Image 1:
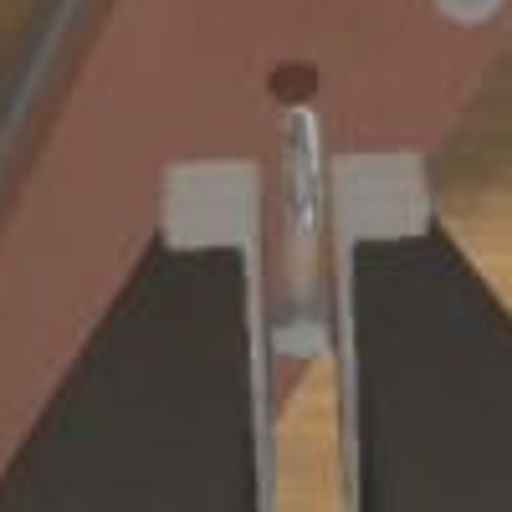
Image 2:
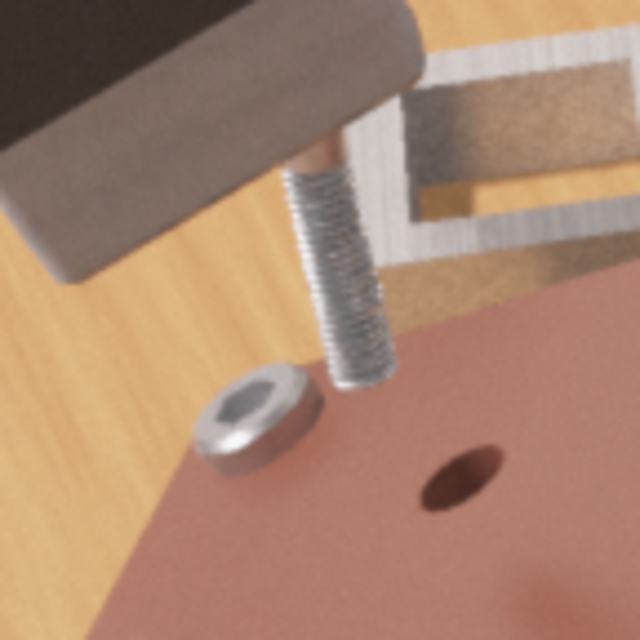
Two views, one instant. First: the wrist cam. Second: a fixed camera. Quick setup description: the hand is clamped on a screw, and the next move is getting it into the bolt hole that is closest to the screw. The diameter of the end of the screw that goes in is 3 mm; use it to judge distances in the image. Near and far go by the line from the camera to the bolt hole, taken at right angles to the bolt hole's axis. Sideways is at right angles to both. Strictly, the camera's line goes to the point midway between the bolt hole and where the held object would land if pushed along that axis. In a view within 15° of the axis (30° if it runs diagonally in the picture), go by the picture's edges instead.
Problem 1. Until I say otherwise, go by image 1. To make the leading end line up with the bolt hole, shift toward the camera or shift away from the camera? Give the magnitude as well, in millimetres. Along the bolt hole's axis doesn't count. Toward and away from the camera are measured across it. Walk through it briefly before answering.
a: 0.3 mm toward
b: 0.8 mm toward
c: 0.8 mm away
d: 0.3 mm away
Image 1: leading end at x=300, y=117, bolt hole at x=293, y=82
Image 2: leading end at x=365, y=373, bolt hole at x=461, y=478
Let g be the gap along the axis, d the offset away from image 1's camera, and s the offset to the right in image 1
s ≈ 0.4 mm
In image 1 it looks 2.8 mm out along the axis: 0.53 g + 0.85 d = 2.8
In image 2 it looks 6.1 mm out along the axis: 0.9 g - 0.08 d + 0.43 s = 6.1
Solving: g = 6.5 mm, d = -0.8 mm
Answer: c
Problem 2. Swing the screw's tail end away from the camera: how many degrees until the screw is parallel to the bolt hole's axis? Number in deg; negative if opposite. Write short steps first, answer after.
If it were straight, the screw would be seen about 33° from end-on
It's seen about 54° from end-on
Its tail end leans 54 - 33 = 21° away from the camera, so its leading end points toward the camera
Answer: -21
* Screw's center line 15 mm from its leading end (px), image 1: x=300, y=281
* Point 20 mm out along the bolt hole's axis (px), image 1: x=300, y=227
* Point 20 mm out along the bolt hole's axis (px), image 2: x=205, y=127
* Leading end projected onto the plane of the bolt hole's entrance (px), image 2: x=445, y=483
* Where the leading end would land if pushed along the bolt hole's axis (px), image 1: x=298, y=73
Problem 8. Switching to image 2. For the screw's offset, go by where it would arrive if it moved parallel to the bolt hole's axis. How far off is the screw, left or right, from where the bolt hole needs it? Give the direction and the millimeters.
0.7 mm left
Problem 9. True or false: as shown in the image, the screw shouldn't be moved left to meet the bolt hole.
True
